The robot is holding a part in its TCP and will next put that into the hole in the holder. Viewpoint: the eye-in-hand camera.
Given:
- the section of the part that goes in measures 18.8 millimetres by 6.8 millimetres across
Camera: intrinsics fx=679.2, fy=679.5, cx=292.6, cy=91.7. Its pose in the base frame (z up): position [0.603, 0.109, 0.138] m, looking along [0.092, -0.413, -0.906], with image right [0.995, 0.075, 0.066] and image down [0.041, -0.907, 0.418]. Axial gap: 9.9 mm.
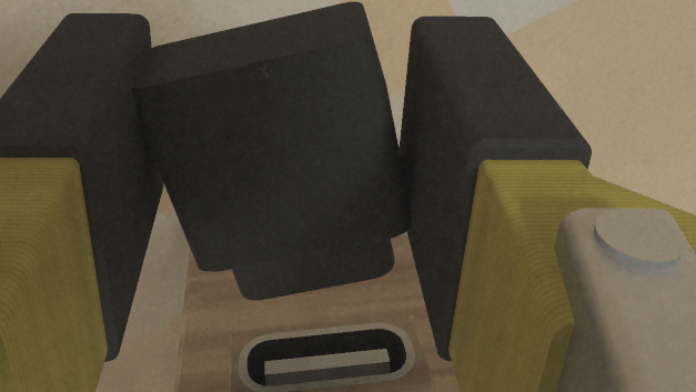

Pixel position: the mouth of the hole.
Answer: [326, 356]
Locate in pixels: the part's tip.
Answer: [316, 270]
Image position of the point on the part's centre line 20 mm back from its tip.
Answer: [275, 131]
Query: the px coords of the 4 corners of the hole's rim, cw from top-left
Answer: [247, 342], [398, 326], [411, 371], [247, 388]
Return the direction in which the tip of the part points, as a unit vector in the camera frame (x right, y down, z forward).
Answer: [0.23, 0.86, 0.46]
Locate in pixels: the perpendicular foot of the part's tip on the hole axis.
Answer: [321, 292]
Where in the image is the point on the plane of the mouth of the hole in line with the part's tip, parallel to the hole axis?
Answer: [321, 332]
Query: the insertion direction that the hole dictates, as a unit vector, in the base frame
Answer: [0.15, -0.99, 0.00]
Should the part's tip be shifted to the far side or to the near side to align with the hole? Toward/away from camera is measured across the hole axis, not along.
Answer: near side
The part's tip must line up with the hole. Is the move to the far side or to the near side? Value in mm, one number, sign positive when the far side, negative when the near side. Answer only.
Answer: -3.9
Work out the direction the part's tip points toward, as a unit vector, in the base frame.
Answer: [0.31, -0.95, -0.05]
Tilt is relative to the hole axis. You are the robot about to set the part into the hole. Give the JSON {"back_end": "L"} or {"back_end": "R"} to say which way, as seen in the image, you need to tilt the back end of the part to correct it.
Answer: {"back_end": "R"}
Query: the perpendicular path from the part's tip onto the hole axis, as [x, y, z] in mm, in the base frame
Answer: [0.2, 0.0, 3.9]
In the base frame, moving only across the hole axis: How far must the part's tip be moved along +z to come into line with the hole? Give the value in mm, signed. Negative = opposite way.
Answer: +3.9
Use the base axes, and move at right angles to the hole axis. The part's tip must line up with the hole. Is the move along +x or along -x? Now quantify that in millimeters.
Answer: +x, 0.2 mm
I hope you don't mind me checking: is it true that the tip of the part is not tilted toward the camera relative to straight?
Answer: Yes
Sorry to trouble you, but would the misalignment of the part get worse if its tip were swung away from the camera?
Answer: Yes
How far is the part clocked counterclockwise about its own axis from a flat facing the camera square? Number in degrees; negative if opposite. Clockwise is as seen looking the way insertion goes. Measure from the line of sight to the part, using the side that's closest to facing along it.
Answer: -9
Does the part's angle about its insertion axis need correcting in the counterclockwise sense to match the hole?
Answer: Yes.
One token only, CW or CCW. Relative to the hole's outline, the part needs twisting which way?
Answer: CCW
